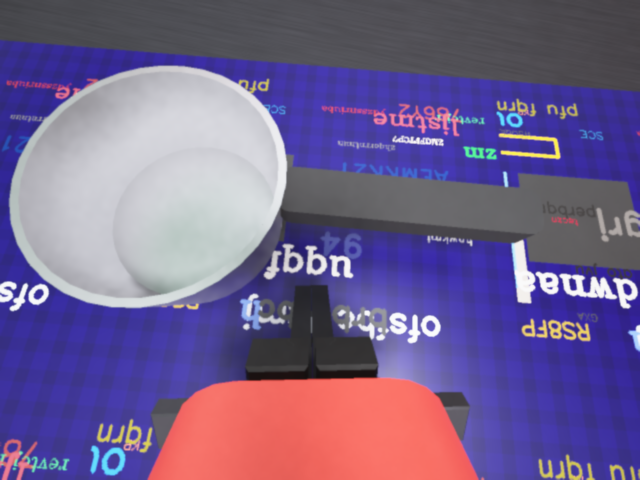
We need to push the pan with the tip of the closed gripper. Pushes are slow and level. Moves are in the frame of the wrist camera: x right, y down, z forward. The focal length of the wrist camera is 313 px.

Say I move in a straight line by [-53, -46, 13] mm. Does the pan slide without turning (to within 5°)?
Yes.

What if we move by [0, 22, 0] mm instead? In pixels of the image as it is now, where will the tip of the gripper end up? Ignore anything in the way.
[311, 348]

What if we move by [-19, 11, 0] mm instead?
[270, 324]

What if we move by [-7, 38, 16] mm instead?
[299, 369]
